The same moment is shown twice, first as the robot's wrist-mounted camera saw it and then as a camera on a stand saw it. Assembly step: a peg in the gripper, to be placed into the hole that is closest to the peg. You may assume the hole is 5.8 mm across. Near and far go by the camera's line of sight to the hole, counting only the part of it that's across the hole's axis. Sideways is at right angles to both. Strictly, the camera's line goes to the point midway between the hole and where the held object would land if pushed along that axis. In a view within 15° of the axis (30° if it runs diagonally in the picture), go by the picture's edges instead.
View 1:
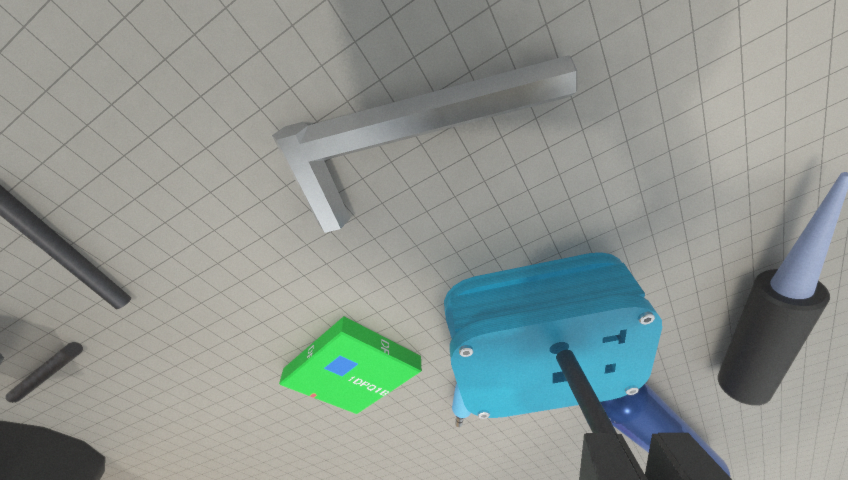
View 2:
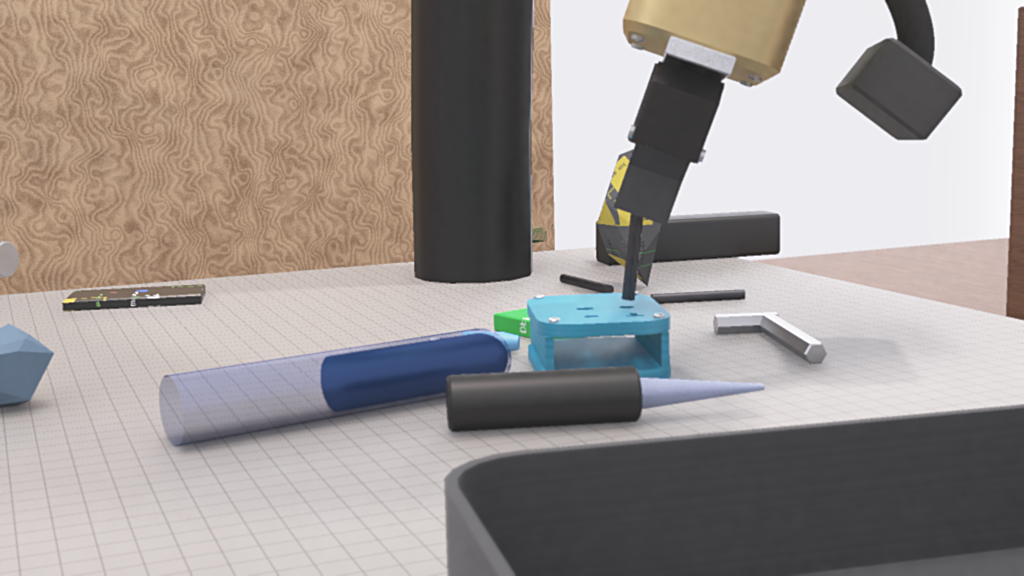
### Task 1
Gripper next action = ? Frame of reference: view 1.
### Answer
Swing the peg's back end 5° to the left and 5° further from the camera, pivoting on its tip. Shift the peg 0.6 mm to the left. Then slide it straight in.
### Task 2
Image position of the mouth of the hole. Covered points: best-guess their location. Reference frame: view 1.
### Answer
[559, 348]
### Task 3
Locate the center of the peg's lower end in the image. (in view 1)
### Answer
[564, 355]
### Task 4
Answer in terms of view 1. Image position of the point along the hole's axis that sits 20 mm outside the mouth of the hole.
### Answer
[585, 415]
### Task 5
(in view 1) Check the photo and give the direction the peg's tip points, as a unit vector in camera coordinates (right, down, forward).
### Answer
[-0.09, -0.52, 0.85]
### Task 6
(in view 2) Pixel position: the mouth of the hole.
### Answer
[626, 307]
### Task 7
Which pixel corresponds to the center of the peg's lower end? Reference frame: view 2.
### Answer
[628, 299]
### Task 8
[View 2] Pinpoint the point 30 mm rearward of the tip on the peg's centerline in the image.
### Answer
[636, 220]
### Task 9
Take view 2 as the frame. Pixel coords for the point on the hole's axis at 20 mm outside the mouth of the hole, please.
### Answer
[626, 254]
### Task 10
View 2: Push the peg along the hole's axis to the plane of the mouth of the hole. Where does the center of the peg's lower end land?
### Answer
[628, 307]
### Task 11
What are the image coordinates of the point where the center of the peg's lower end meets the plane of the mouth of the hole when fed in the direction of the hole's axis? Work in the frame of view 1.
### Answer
[560, 346]
